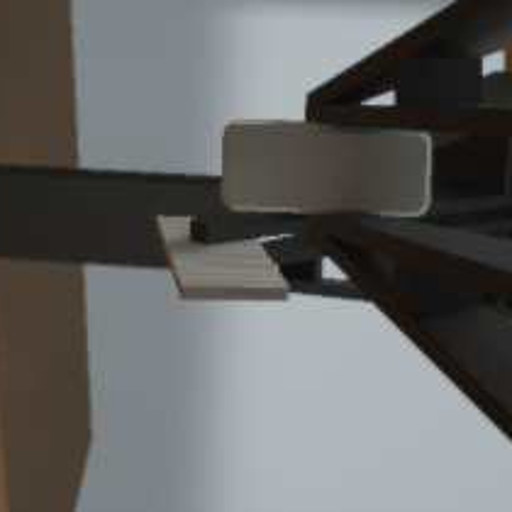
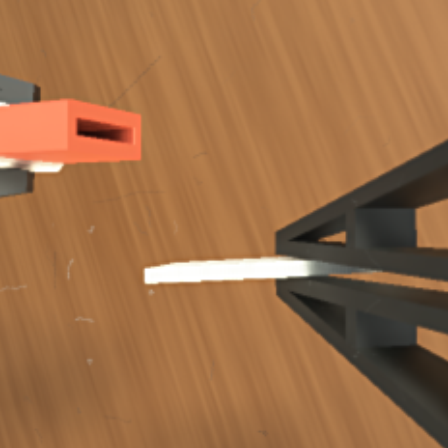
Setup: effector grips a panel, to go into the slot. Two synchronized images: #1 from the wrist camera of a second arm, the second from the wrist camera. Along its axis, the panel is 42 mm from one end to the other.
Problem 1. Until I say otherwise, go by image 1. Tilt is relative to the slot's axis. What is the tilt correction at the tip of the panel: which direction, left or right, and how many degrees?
Left, 10°
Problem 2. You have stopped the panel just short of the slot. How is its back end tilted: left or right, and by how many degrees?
Left, 10°
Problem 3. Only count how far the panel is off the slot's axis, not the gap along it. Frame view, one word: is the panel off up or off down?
down
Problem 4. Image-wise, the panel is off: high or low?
Low
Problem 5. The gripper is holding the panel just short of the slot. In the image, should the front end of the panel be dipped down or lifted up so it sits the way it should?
up
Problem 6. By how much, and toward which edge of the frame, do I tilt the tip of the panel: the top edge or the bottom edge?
4° toward the top edge
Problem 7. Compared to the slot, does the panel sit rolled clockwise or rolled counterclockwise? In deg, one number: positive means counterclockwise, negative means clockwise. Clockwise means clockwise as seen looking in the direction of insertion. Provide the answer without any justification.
1
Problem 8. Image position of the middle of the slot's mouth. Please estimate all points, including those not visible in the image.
(310, 147)
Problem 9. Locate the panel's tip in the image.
(235, 294)
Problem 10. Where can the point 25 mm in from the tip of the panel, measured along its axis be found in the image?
(211, 247)
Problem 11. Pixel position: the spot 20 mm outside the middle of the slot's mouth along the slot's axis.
(301, 133)
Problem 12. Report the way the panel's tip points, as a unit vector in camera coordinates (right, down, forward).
[0.04, 0.15, -0.99]
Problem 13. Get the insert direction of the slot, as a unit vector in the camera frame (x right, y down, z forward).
[-0.13, 0.07, -0.99]
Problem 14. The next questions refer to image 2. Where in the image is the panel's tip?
(161, 272)
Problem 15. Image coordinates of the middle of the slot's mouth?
(107, 131)
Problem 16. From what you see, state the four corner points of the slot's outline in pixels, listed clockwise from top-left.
(77, 117), (133, 128), (133, 144), (77, 135)
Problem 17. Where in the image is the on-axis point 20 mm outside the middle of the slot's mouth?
(217, 124)
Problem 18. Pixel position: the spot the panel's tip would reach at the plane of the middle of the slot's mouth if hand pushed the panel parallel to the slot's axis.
(138, 271)
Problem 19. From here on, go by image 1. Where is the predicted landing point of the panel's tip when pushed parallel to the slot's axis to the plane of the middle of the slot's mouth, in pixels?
(235, 302)
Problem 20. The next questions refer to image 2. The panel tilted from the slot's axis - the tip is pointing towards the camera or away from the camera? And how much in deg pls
Towards, 10°
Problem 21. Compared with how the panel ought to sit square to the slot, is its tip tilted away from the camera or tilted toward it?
Toward it
